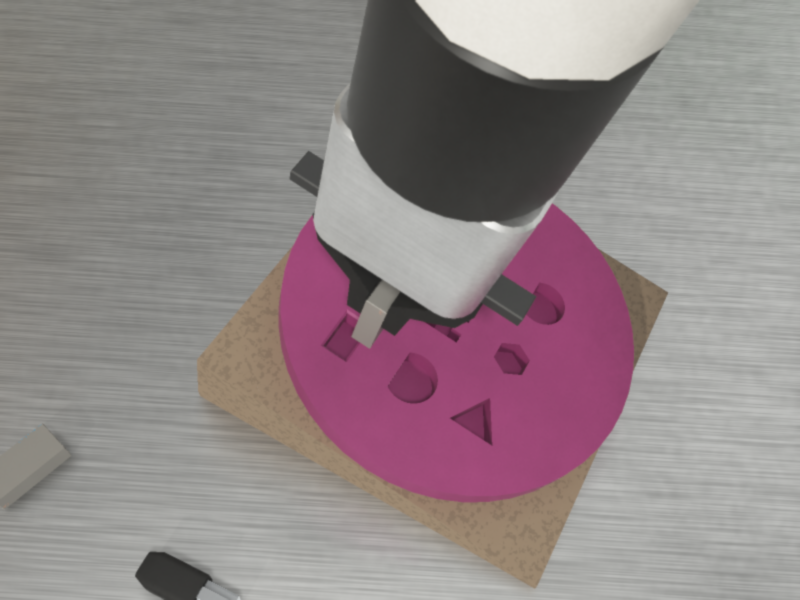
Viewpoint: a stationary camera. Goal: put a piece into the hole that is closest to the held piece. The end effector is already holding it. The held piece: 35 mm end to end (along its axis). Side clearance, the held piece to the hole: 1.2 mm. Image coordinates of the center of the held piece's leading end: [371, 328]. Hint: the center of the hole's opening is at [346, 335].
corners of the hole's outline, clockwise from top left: [347, 312], [369, 326], [345, 359], [323, 344]
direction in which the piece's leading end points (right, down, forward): [-0.22, 0.45, 0.87]
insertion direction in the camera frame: [-0.22, 0.45, 0.87]
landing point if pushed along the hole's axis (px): [365, 339]

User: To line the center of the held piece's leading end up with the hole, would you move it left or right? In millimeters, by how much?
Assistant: 8.7 mm left

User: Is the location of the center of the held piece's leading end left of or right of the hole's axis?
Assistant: right

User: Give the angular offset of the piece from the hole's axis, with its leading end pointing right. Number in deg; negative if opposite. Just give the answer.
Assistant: 0

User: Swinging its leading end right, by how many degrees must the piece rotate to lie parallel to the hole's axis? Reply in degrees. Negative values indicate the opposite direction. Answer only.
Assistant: 0

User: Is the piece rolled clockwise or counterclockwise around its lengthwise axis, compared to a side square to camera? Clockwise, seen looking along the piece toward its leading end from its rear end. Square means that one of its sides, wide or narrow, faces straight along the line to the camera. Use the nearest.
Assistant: clockwise
